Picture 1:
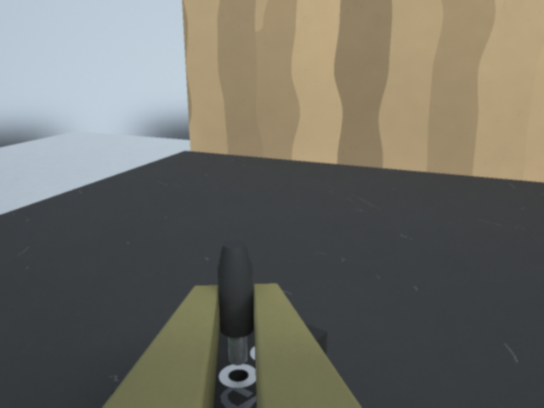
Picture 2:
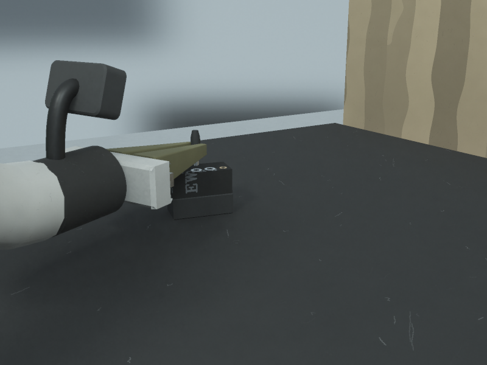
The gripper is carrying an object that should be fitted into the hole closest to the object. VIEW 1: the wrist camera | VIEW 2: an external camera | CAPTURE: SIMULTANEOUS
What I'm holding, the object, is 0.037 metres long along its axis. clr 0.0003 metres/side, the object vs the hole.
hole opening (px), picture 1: [238, 375]
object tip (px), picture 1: [238, 361]
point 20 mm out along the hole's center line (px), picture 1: [236, 315]
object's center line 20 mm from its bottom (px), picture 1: [236, 300]
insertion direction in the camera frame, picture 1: [0.01, 0.95, 0.31]
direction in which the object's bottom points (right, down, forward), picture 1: [0.01, 0.95, 0.31]
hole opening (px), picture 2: [196, 170]
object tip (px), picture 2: [196, 165]
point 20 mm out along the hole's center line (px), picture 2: [195, 151]
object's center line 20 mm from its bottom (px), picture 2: [195, 146]
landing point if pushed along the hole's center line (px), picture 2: [196, 170]
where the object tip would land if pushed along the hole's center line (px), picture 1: [238, 375]
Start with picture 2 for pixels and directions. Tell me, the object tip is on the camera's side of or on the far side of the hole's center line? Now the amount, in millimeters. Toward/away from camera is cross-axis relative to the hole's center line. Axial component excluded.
0.2 mm to the camera's side
